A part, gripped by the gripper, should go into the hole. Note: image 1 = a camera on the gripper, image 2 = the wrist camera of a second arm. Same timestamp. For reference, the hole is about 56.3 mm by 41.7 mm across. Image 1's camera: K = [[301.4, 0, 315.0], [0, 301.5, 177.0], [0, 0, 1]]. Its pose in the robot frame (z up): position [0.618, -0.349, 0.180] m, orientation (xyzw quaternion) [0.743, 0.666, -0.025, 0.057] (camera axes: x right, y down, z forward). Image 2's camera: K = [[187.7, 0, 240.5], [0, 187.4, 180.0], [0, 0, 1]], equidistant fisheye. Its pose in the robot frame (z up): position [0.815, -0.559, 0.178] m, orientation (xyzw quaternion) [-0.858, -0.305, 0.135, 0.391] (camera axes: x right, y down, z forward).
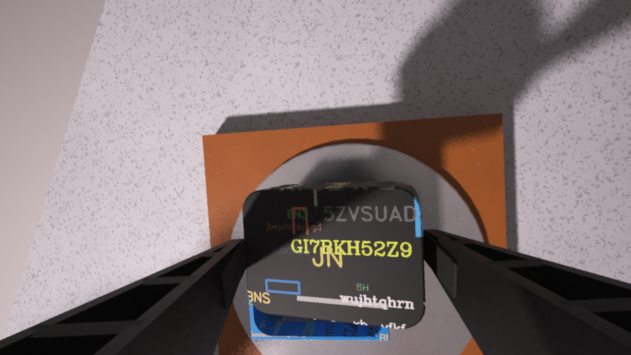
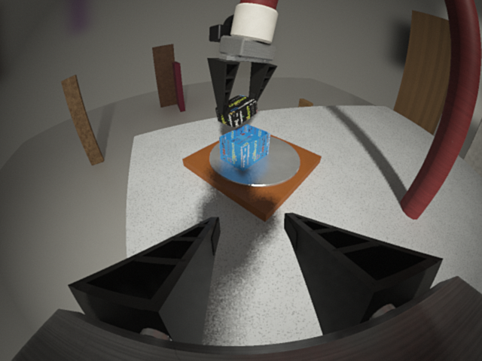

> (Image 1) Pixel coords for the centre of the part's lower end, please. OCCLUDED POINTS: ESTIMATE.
(341, 237)

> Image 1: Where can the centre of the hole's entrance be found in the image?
(315, 288)

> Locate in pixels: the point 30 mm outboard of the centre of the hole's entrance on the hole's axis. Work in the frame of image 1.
(305, 327)

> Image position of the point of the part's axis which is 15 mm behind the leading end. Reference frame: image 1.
(330, 249)

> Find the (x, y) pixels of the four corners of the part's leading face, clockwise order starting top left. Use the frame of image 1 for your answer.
(270, 186), (417, 181), (421, 296), (276, 285)

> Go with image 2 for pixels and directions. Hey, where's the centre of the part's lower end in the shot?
(238, 116)

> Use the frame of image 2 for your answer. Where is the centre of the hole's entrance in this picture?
(245, 134)

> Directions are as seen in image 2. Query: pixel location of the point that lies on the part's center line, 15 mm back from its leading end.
(236, 107)

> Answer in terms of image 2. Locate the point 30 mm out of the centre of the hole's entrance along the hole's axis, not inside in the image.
(245, 114)

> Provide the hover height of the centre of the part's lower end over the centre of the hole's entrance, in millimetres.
17.6

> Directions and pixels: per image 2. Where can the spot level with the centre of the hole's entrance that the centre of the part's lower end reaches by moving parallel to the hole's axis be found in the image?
(238, 126)

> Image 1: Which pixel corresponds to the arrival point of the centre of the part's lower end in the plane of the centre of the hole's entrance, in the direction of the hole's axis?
(342, 227)

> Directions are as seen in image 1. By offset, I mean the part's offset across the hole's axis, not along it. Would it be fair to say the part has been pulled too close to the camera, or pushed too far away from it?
pulled

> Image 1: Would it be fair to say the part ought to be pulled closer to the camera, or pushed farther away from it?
pushed

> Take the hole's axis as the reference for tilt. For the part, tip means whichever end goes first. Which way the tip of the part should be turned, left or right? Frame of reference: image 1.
It should be turned to the left.

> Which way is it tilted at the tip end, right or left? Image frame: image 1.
right

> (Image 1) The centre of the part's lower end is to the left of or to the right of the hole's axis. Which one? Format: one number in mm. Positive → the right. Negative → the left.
5.5

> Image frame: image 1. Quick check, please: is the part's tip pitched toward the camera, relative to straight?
Yes

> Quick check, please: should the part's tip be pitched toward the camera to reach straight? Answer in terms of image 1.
No
